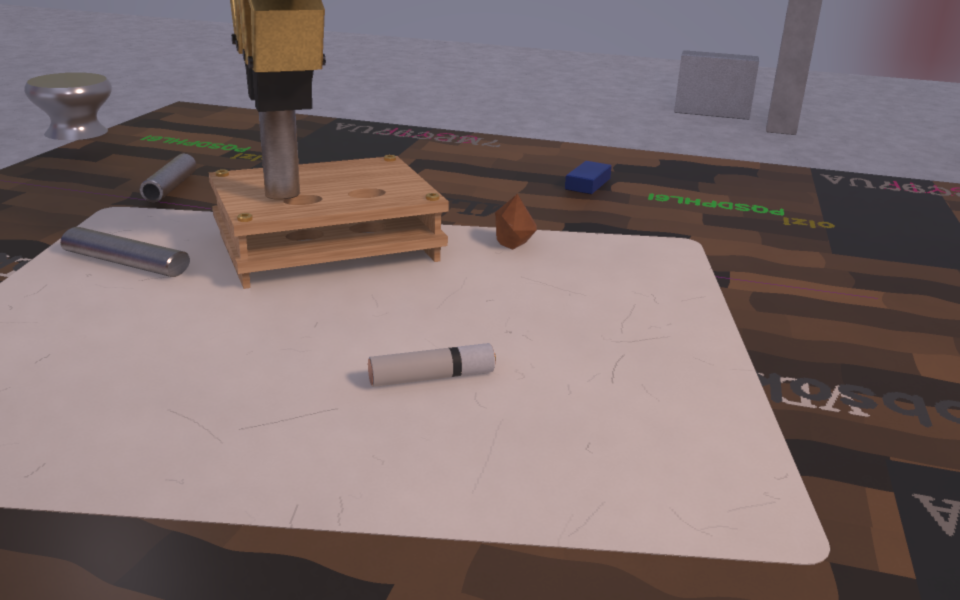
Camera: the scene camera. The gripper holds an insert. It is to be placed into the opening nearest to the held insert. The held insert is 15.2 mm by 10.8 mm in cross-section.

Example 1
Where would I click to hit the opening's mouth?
(303, 199)

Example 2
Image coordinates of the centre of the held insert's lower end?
(282, 195)

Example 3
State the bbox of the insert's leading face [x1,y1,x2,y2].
[266, 192, 298, 199]

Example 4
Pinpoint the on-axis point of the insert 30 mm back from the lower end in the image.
(278, 128)

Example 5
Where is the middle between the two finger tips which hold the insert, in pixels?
(279, 102)

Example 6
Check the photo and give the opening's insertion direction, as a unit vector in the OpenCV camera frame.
[-0.04, 0.90, 0.43]

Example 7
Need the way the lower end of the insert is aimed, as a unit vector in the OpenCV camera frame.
[-0.04, 0.90, 0.43]

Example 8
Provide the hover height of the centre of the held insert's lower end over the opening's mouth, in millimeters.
2.2 mm

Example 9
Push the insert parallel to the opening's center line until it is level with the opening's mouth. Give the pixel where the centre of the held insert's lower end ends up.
(283, 200)

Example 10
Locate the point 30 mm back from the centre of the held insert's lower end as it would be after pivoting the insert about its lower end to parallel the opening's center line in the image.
(278, 128)

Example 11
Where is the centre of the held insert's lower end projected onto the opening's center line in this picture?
(302, 195)

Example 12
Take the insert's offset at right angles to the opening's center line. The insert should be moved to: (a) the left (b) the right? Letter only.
b

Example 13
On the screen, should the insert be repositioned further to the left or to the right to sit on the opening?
It should be repositioned further to the right.

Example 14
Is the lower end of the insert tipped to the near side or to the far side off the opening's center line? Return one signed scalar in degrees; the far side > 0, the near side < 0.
0

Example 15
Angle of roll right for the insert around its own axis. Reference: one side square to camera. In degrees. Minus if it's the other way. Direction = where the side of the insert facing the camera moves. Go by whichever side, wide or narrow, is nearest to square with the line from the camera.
8

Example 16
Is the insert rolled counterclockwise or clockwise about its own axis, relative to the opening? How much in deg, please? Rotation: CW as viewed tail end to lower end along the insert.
clockwise, 2 degrees
